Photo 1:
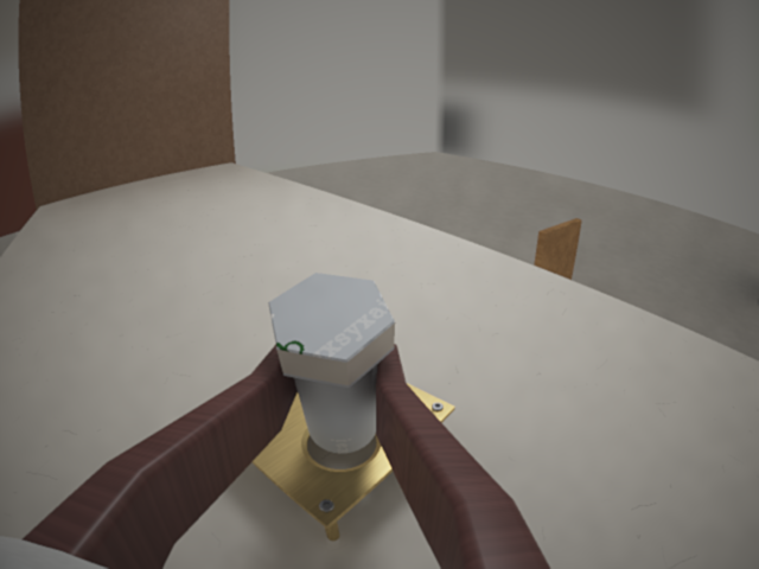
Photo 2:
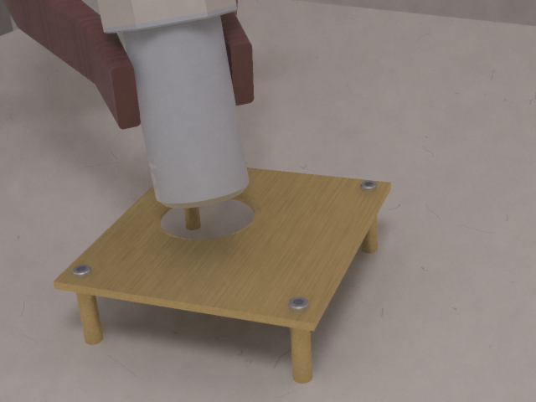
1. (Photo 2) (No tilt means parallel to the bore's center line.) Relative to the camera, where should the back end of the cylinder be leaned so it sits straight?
Toward the camera
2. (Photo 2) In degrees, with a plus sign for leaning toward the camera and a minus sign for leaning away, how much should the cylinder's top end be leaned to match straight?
+13°
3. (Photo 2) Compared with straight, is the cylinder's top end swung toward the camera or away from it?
The top end is swung away from the camera.
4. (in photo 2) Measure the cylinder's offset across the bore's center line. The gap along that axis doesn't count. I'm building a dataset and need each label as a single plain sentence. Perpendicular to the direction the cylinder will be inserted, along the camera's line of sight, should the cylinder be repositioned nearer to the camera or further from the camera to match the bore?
It should be repositioned further from the camera.
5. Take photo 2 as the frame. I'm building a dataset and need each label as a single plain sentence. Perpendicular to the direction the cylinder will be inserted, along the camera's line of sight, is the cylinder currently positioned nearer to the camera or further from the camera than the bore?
It is positioned nearer to the camera.
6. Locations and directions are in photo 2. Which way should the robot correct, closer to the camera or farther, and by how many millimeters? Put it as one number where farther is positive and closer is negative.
+2.5 mm
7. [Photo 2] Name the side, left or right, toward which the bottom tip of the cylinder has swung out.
right
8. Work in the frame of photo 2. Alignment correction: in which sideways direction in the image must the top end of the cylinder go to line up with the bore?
Right
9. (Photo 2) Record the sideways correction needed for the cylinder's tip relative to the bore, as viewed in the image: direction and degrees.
Left, 4°
